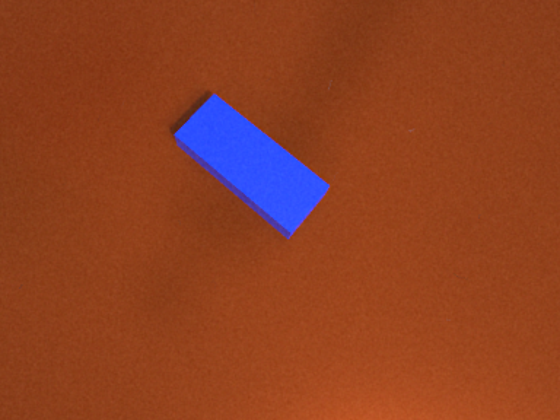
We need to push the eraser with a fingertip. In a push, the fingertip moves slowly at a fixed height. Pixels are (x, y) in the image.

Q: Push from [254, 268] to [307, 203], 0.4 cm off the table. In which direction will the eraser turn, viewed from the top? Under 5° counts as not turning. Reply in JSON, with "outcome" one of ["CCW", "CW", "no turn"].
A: {"outcome": "CCW"}

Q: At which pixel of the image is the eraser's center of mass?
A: [250, 164]

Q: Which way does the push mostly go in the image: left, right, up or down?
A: up
